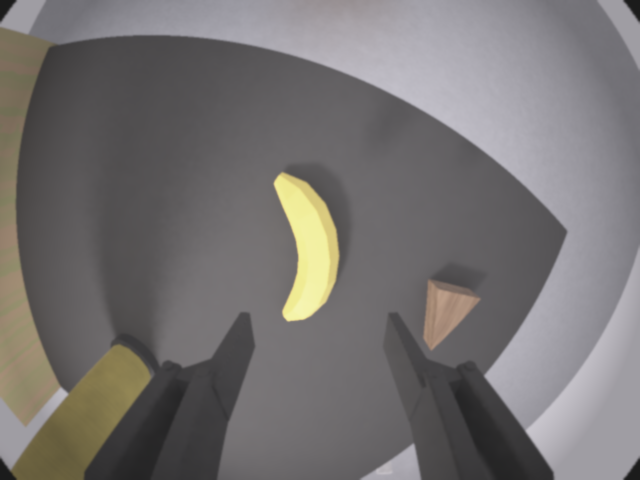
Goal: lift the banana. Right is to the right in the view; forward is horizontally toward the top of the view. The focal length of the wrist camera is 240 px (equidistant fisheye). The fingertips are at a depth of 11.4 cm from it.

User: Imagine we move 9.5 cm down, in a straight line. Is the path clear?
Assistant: Yes
